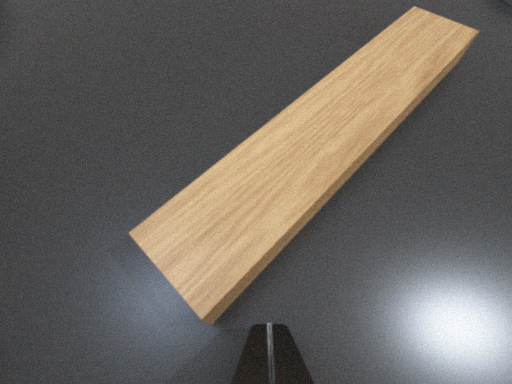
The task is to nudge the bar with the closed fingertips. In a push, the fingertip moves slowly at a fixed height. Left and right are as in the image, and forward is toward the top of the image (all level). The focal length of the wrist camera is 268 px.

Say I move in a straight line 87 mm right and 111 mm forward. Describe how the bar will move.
It slides along with almost no turn.

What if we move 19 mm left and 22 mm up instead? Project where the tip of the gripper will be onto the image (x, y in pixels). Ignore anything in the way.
(198, 325)
